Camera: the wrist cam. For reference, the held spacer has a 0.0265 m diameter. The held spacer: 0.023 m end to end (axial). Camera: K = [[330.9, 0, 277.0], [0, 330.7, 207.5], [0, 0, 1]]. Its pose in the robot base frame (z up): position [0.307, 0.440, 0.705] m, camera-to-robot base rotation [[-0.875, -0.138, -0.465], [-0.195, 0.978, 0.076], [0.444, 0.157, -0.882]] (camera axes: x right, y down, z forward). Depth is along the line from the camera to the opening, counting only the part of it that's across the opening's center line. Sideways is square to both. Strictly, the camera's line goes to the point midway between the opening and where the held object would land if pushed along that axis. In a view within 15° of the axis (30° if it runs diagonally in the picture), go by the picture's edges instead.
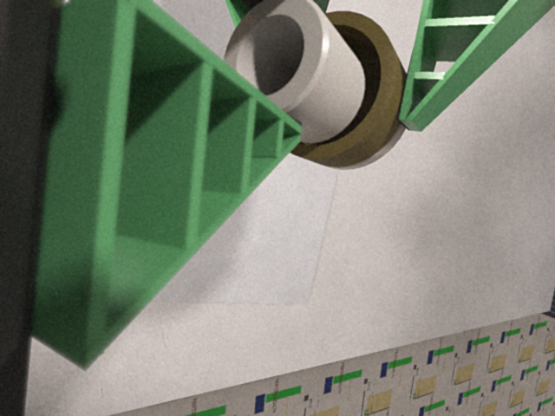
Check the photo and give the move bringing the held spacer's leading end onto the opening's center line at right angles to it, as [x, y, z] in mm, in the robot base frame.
[-0.3, -2.3, 0.5]
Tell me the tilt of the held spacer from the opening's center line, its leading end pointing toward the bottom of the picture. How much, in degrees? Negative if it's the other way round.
0
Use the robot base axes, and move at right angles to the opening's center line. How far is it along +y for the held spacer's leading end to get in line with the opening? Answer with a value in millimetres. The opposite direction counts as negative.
-2.3
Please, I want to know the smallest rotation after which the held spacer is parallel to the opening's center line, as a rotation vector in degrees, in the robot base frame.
[0, 0, 0]
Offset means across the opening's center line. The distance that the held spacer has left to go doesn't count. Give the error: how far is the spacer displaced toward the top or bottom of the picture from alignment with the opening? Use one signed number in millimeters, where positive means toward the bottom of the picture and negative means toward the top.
+2.3 mm
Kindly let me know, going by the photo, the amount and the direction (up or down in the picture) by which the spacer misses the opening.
Down, 2.3 mm
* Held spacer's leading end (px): [316, 93]
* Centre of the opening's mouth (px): [320, 85]
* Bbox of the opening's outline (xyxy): [270, 24, 380, 145]
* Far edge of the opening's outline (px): [283, 56]
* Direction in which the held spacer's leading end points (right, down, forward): [0.53, 0.05, 0.85]
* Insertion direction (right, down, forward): [0.53, 0.04, 0.85]
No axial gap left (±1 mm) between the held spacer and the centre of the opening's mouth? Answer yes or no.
Yes
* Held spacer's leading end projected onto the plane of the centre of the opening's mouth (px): [316, 94]
